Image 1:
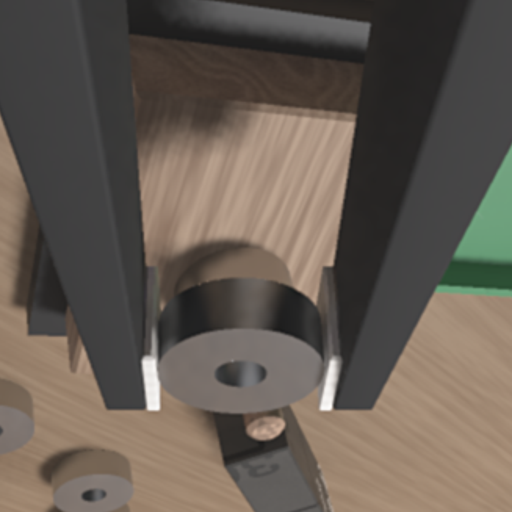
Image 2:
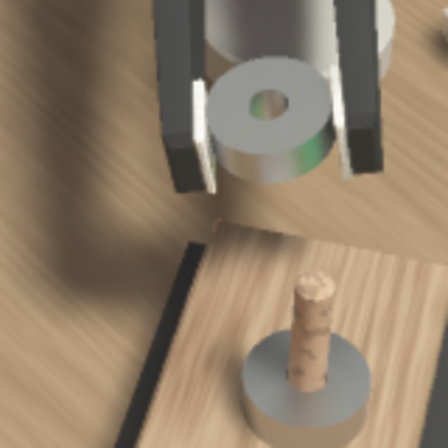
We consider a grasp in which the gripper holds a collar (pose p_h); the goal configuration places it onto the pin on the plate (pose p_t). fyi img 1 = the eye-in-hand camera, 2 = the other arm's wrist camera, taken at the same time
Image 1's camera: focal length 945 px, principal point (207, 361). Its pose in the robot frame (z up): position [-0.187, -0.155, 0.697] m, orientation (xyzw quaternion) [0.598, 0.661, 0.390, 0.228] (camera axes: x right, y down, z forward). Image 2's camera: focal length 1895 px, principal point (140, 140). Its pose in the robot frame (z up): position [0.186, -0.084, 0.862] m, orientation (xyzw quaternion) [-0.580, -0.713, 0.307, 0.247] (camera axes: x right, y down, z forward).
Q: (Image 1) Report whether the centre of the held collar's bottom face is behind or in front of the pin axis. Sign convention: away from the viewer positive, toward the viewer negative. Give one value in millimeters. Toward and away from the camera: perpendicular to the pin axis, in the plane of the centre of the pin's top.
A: -37
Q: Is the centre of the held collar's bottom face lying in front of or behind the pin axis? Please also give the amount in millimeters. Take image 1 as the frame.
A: in front, 37 mm
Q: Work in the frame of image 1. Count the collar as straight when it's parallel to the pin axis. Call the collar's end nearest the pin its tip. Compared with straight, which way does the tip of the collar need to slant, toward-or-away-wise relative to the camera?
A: Away from the camera
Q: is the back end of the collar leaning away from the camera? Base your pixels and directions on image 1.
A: yes
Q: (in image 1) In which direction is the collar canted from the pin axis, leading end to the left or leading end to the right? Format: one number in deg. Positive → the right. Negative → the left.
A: 10
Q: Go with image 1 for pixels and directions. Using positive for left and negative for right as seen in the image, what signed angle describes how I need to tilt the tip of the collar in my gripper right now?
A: 10°
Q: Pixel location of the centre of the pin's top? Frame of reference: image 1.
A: (266, 432)
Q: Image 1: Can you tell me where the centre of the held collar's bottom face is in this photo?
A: (239, 323)
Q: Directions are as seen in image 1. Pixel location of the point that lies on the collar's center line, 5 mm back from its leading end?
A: (240, 351)
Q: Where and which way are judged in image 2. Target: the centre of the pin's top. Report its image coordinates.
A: (315, 281)
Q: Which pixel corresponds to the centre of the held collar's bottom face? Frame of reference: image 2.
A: (273, 134)
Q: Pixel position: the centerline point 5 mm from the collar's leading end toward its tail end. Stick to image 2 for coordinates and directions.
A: (270, 117)
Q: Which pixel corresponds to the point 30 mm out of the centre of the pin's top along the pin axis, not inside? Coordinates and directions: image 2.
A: (325, 163)
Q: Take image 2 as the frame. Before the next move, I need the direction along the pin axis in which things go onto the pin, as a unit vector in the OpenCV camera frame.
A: [0.00, 0.72, 0.69]
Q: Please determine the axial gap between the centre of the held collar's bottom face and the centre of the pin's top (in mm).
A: 2 mm
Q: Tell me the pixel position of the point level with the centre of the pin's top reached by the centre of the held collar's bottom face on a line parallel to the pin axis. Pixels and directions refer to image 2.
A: (273, 143)
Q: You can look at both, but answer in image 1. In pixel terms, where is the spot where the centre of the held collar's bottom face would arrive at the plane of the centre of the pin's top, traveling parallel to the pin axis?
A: (236, 311)
